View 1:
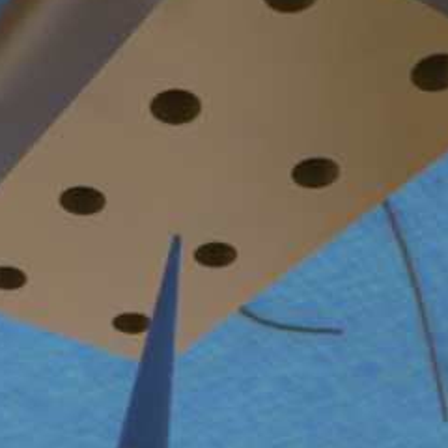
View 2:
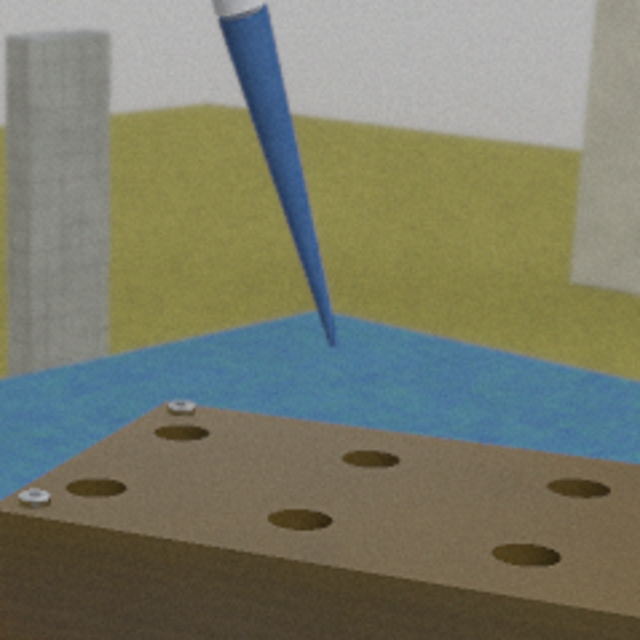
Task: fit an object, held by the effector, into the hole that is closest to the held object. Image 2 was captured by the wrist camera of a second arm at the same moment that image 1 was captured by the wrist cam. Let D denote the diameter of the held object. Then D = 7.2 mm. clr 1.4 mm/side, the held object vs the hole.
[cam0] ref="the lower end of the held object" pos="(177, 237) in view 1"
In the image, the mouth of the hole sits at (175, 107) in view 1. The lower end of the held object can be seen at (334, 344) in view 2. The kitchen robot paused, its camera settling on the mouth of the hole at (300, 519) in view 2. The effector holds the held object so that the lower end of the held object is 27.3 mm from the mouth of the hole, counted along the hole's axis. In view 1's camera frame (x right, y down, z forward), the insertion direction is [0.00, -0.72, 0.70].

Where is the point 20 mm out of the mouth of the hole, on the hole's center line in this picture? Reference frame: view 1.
(176, 189)

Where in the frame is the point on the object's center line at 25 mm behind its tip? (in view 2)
(291, 190)

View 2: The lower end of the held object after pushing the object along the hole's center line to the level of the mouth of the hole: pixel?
(325, 518)

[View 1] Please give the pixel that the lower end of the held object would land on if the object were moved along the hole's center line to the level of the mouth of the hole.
(176, 121)

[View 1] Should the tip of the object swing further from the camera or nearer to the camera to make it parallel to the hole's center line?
nearer

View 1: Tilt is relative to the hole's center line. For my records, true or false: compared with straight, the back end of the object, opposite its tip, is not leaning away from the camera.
True

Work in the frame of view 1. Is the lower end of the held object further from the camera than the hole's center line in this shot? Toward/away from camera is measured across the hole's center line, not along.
yes

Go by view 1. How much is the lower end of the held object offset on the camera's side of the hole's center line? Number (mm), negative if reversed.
-4.1

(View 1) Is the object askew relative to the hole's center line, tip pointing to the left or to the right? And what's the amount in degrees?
right, 6°

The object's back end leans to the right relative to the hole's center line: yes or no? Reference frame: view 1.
no

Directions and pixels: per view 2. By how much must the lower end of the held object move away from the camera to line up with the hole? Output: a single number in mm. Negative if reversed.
-1.3

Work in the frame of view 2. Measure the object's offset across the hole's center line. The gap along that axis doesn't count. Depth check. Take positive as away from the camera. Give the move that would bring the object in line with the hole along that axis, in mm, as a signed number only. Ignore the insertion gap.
-1.3

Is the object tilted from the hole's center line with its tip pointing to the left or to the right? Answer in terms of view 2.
right

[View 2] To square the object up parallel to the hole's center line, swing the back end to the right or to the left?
right
